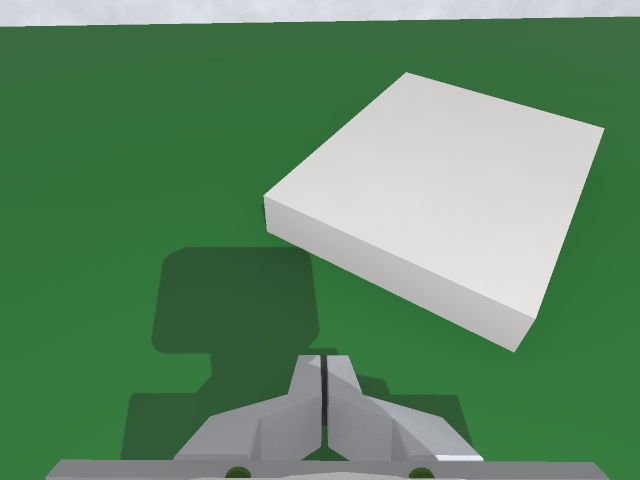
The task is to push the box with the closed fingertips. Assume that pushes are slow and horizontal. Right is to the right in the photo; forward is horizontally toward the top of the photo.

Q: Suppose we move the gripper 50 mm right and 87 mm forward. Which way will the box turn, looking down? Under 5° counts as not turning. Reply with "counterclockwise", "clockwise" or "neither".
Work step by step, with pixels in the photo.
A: The push goes from (323, 378) to (430, 203).
In the photo, it goes mostly up.
The center of mass is at (446, 176).
The push's line passes through the center of mass.
Pushing up, through the center of mass, slides it with almost no turn.
Answer: neither

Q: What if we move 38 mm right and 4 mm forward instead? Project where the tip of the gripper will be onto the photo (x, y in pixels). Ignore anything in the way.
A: (438, 367)

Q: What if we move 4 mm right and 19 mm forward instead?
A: (332, 327)

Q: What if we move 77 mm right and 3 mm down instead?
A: (557, 385)
